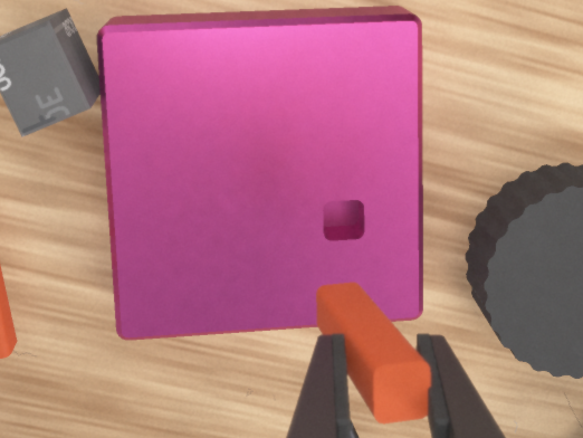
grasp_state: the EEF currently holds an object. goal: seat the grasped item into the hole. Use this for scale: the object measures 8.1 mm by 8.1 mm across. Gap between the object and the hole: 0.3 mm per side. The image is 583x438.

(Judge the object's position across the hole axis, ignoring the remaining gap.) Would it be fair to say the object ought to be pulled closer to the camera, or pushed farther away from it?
pulled

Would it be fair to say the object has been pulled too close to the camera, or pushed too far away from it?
pushed

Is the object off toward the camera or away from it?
away

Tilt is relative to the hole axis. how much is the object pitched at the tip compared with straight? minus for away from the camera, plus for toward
-4°

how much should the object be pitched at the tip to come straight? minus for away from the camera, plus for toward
+4°

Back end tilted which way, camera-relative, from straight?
Toward the camera.

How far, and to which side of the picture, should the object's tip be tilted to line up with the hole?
9° to the right

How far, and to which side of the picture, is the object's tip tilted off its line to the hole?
9° to the left

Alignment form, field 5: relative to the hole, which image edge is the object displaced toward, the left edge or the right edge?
Left edge

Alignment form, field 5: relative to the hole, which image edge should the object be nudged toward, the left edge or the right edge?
Right edge

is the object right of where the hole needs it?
no
